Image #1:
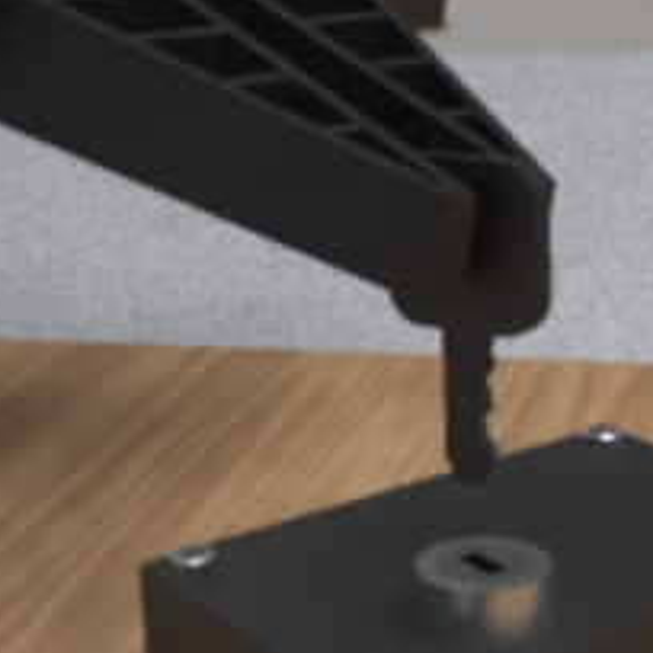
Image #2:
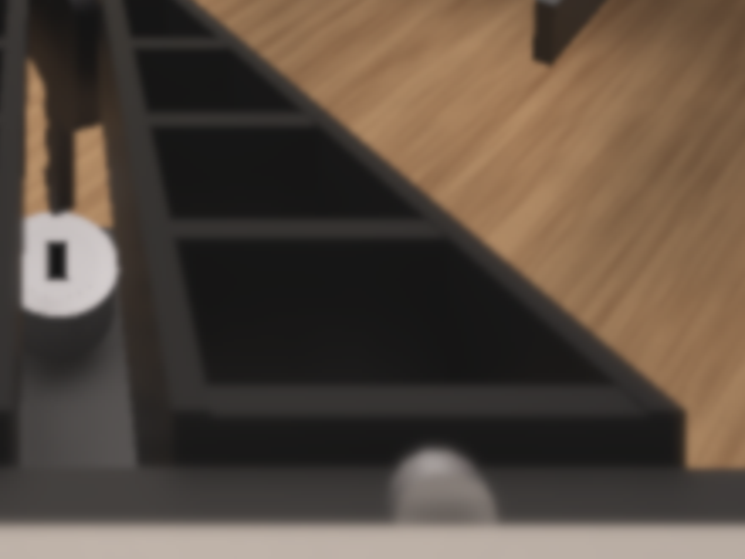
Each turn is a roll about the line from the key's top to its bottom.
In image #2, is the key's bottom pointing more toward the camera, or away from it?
away
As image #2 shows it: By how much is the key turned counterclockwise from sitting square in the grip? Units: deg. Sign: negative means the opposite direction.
19
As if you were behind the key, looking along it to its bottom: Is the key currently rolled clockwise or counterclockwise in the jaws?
counterclockwise
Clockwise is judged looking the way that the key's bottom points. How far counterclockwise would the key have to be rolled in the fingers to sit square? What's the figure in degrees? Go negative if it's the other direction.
-19
